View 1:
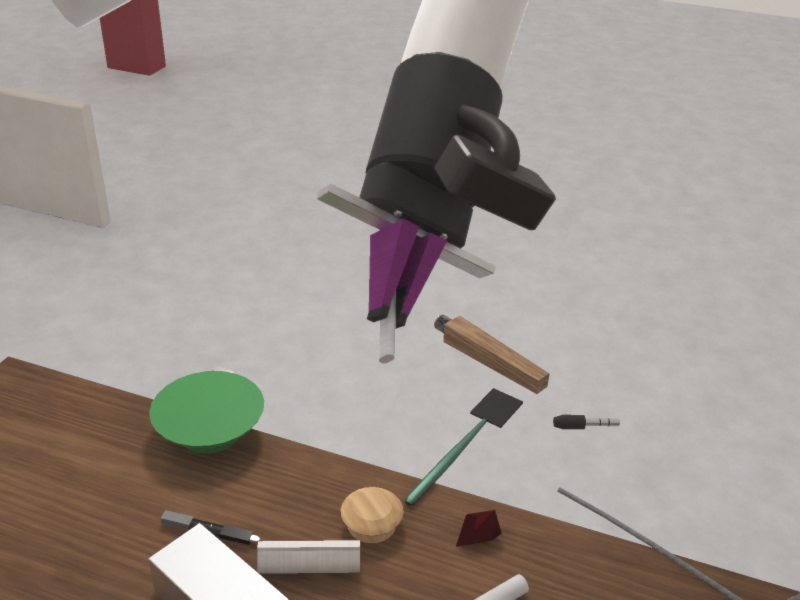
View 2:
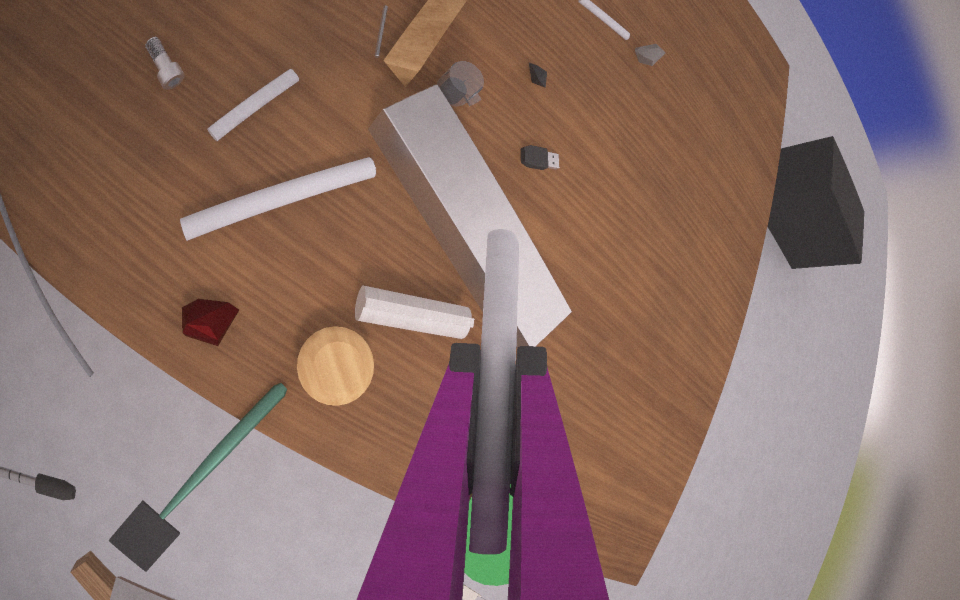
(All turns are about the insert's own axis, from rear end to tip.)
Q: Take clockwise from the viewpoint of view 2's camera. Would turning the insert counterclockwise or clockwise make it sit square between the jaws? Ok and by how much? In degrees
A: Clockwise, 14°

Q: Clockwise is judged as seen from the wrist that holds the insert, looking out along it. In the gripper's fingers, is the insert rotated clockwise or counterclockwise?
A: Counterclockwise
